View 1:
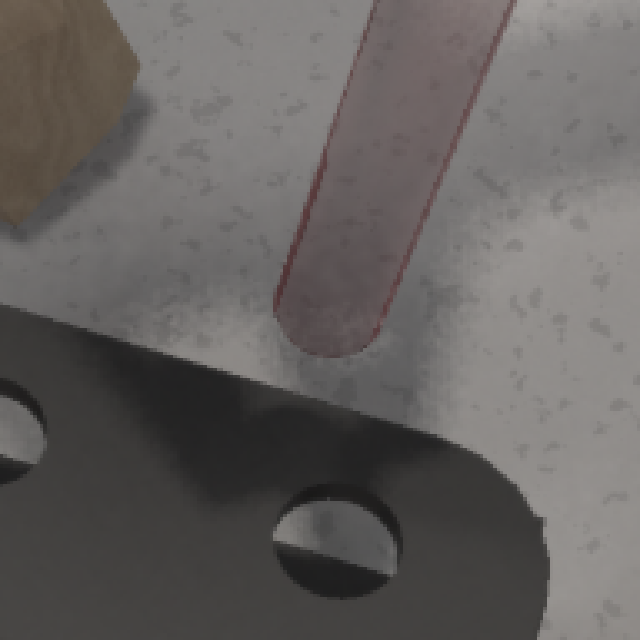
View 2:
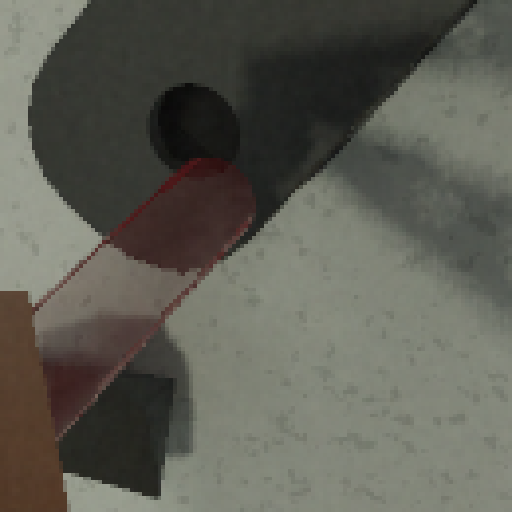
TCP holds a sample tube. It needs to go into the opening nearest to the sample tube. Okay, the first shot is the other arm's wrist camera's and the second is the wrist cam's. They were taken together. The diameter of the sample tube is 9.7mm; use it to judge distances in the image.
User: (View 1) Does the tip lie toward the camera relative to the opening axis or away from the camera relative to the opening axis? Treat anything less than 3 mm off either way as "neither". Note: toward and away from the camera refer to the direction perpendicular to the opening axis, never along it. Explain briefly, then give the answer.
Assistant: View 1: tip at (326, 315), opening at (338, 540)
View 2: tip at (216, 196), opening at (193, 131)
Let g be the gap along the axis, d the offset away from view 1's camera, and s the offset to the right in view 1
s ≈ -6.3 mm
In view 1 it looks 18.6 mm out along the axis: 0.46 g + 0.89 d + 0.02 s = 18.6
In view 2 it looks 2.2 mm out along the axis: 0.42 g - 0.24 d + 0.88 s = 2.2
Solving: g = 23.5 mm, d = 8.9 mm
Answer: Away
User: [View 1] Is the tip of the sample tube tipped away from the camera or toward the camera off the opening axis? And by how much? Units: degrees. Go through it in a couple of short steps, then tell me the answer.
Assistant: If it were straight, the sample tube would be seen about 32° from end-on
It's seen about 34° from end-on
Its rear end leans 34 - 32 = 2° away from the camera, so its tip points toward the camera
Answer: Toward, 2°
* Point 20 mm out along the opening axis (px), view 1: (368, 439)
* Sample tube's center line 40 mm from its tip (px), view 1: (433, 30)
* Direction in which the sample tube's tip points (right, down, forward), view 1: [-0.09, 0.43, 0.90]
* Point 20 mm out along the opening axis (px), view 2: (133, 175)
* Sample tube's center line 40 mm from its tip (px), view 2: (62, 354)
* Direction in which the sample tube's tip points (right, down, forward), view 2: [0.45, -0.49, 0.75]
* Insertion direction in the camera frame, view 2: [0.44, -0.43, 0.79]
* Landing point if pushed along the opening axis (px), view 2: (279, 142)
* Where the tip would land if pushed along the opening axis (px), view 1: (295, 441)
